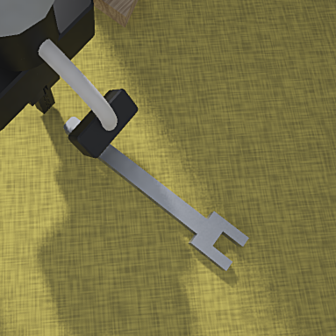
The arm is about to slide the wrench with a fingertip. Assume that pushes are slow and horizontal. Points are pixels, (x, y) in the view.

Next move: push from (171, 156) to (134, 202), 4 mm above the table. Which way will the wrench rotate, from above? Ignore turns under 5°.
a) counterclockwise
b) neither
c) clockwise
a
